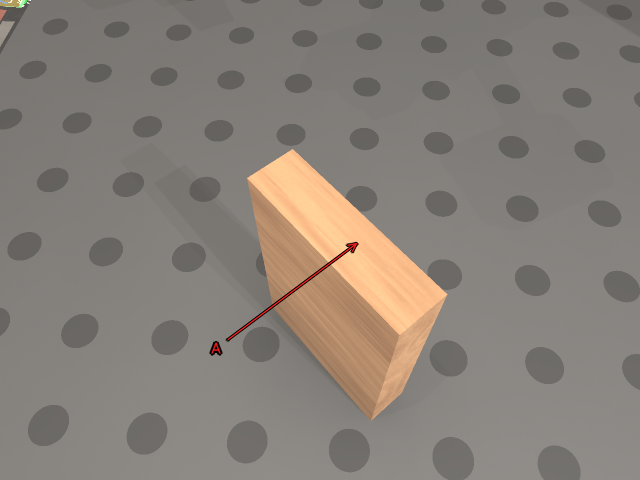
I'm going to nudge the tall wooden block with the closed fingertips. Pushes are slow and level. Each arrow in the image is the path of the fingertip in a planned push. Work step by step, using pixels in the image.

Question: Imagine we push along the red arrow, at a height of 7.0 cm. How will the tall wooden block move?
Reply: Center of mass: [336, 302]
Path: [227, 339] to [356, 243]
The push is 7.0 cm up, and the edge of the base is 0.8 cm past the center of mass.
Tipping takes table friction over about 0.1, and most tables have more.
Answer: It starts to tip over.
